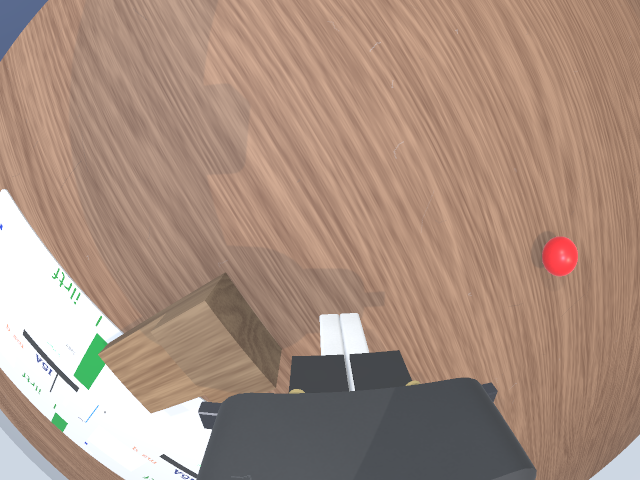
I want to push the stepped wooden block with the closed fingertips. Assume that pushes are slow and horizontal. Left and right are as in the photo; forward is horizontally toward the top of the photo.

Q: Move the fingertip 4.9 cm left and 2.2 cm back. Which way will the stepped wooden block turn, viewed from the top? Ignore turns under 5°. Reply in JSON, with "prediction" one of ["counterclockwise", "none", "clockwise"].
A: {"prediction": "none"}

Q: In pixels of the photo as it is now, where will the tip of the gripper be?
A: (245, 355)

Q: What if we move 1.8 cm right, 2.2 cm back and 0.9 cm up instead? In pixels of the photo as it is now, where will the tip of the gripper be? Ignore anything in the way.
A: (374, 366)

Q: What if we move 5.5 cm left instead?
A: (230, 320)

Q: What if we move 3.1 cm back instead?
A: (337, 370)

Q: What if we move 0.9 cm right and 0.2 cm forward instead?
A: (358, 318)

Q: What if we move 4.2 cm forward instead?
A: (341, 238)
